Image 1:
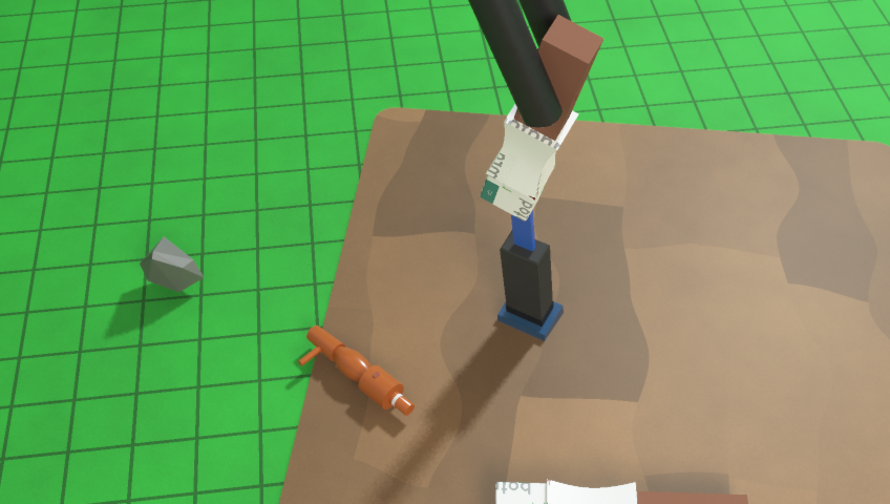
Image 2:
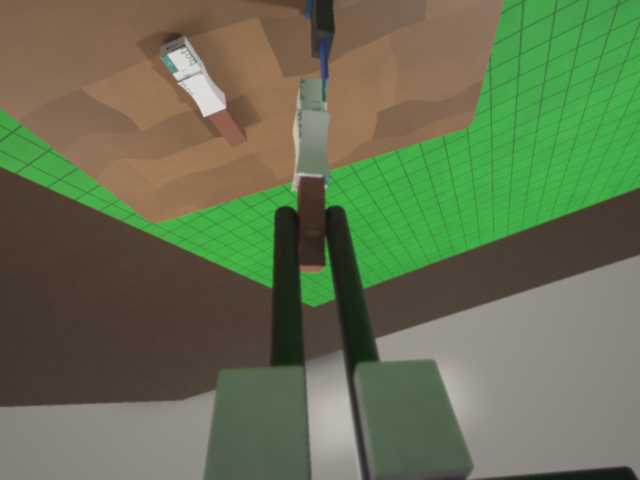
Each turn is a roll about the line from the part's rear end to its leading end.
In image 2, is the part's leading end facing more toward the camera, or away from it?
Away
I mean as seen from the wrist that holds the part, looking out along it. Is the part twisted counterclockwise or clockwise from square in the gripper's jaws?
Clockwise
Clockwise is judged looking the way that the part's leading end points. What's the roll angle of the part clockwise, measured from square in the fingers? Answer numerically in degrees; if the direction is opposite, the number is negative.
5
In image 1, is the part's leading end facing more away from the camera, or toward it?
Away
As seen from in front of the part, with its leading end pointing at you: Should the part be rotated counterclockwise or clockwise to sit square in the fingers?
Clockwise
